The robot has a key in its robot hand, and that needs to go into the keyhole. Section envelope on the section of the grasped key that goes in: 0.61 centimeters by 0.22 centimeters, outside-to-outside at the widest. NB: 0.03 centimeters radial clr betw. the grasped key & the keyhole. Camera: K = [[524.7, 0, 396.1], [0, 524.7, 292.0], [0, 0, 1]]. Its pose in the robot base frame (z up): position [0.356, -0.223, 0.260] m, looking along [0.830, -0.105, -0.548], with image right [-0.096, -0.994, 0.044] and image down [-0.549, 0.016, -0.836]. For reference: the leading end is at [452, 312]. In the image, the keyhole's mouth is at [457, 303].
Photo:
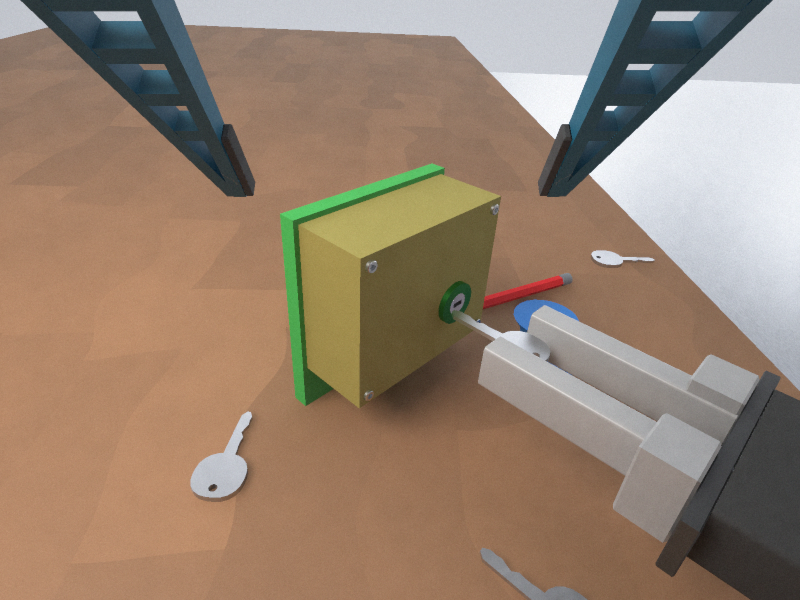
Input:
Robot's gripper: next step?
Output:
Shift the key 5.1 mm toward the top of the picture and 8.4 mm to the far side. Then guide it straight in.
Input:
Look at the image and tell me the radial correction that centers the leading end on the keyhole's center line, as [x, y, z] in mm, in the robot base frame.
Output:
[6.3, -7.4, -1.5]
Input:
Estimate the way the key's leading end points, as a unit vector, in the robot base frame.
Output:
[0.76, 0.65, 0.00]
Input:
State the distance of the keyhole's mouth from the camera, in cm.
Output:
27.7 cm
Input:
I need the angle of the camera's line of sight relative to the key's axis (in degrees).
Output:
62°
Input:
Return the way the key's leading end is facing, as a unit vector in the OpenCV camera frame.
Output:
[-0.72, -0.41, 0.56]
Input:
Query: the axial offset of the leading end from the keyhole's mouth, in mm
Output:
4.6 mm
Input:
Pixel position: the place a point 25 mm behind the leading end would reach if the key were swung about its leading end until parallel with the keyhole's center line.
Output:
[493, 334]
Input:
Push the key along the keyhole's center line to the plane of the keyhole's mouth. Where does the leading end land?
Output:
[445, 308]
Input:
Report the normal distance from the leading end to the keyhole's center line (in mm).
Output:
9.8 mm
